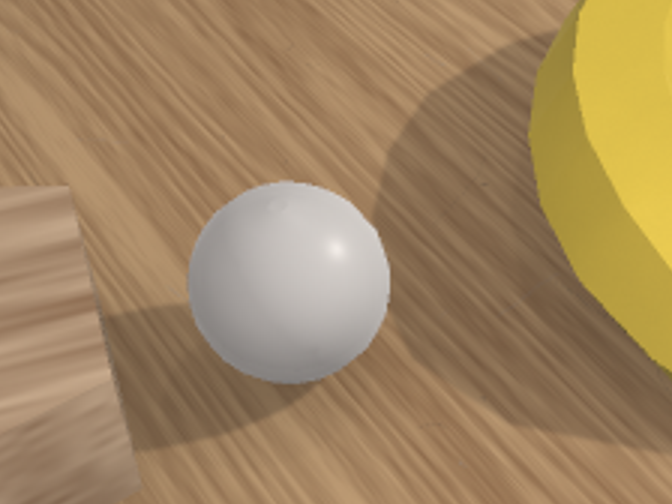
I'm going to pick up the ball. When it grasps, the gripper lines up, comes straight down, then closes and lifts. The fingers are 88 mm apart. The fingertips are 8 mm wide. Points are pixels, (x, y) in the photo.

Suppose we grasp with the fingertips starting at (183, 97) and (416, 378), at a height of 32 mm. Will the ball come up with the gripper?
No.
